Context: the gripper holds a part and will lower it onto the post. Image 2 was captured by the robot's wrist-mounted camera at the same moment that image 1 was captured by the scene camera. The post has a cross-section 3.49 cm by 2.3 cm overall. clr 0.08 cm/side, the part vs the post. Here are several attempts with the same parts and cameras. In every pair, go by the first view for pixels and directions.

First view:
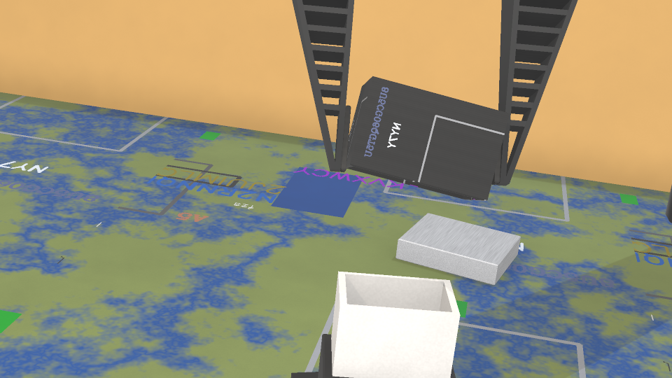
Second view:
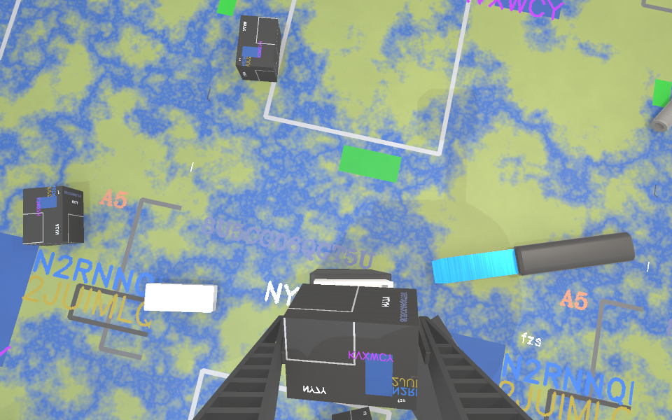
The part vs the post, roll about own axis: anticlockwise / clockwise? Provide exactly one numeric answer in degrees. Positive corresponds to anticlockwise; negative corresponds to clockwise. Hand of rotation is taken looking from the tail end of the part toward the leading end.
0
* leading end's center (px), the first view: x=410, y=183

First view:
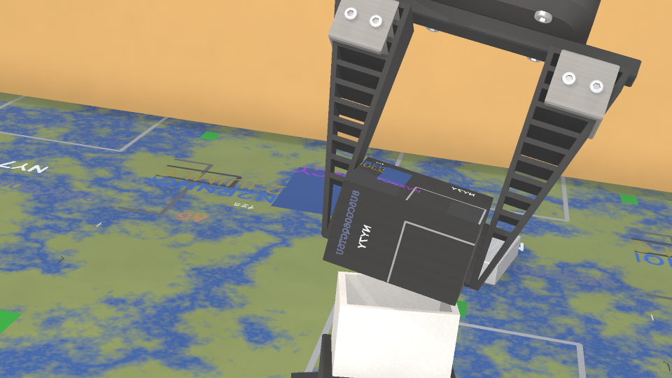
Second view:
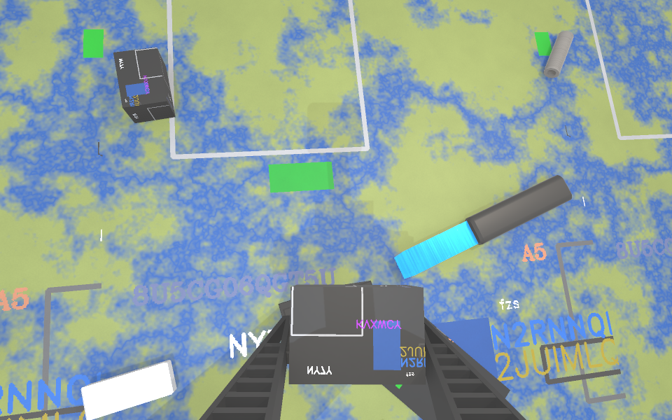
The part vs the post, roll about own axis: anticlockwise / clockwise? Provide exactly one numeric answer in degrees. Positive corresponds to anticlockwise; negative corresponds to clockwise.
-18
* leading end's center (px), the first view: x=398, y=266

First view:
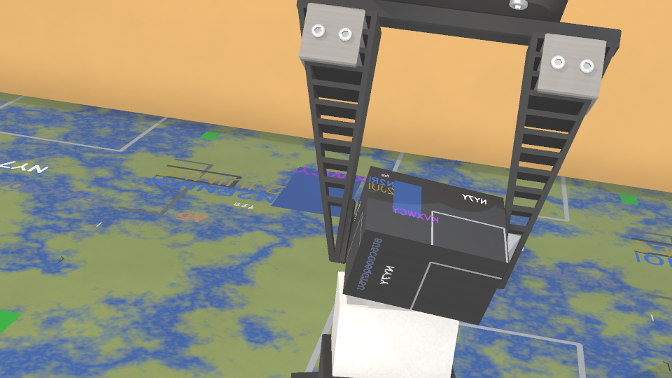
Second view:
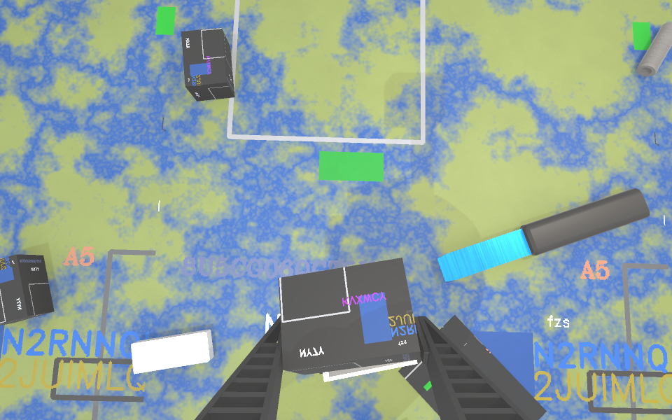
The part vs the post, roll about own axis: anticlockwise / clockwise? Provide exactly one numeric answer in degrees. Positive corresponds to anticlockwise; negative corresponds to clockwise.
-3
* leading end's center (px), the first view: x=411, y=276

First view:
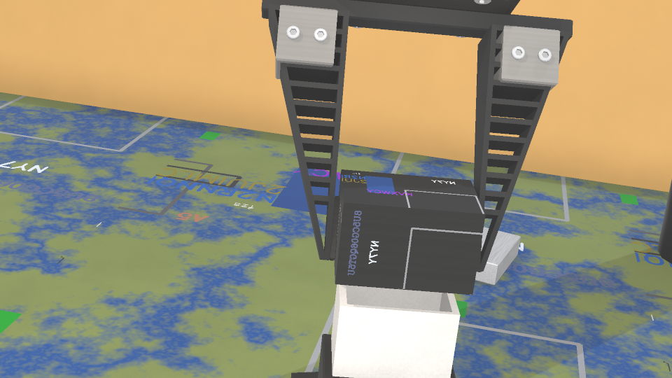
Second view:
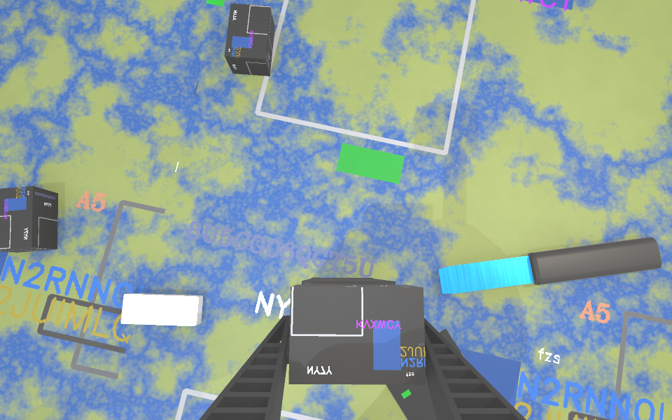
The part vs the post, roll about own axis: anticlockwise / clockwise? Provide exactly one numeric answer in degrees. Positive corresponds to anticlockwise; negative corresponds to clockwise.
0
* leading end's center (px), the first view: x=400, y=269
